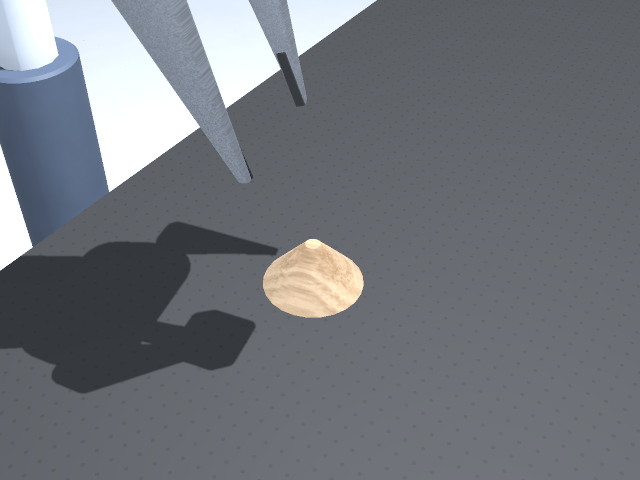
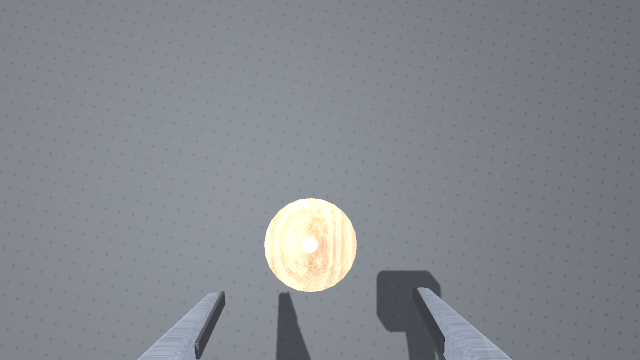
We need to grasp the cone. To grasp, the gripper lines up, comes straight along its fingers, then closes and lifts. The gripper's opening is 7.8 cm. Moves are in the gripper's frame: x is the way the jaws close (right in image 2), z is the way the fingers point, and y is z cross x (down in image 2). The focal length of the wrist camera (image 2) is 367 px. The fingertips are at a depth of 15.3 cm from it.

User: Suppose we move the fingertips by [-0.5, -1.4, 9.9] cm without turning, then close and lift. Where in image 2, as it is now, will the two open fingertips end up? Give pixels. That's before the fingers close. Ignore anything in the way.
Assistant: [251, 204] and [367, 202]

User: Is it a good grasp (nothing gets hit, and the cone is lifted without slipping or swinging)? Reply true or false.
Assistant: false
